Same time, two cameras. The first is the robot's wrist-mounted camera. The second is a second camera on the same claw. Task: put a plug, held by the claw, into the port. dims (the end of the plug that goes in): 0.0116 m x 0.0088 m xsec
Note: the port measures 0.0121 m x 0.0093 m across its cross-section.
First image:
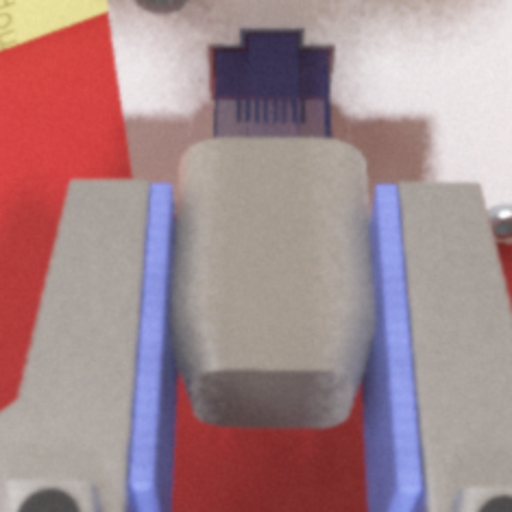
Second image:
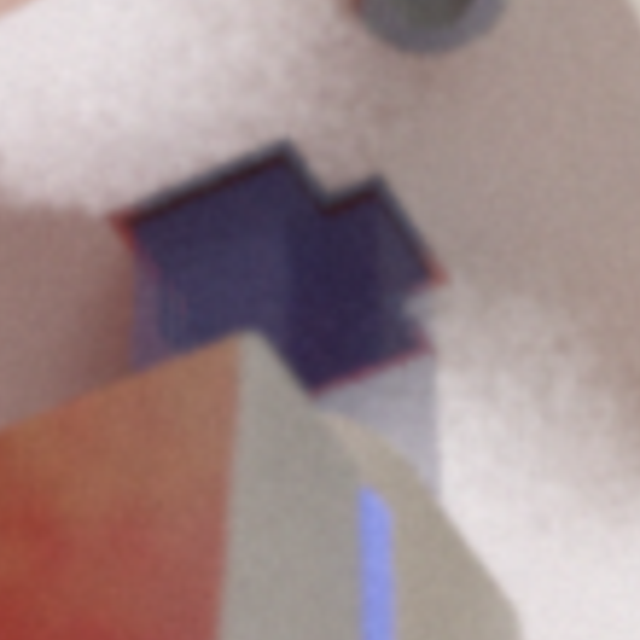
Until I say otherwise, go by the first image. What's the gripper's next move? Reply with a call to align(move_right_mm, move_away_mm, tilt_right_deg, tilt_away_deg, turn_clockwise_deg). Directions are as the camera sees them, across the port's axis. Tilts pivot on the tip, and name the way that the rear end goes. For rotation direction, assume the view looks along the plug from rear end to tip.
align(-0.1, 0.2, 0, 0, 0)
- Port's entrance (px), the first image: (270, 73)
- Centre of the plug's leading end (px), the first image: (271, 72)
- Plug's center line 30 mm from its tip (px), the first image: (271, 312)
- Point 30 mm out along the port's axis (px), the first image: (271, 312)
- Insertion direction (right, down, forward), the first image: [0.03, -0.86, 0.51]
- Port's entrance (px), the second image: (274, 284)
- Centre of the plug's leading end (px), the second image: (280, 287)
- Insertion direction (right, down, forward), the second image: [0.02, -0.86, 0.51]
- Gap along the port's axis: 0.2 mm
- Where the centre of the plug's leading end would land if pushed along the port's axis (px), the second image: (280, 284)
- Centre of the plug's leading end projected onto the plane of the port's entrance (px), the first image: (271, 71)

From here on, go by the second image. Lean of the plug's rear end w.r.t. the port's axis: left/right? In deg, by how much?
0 degrees
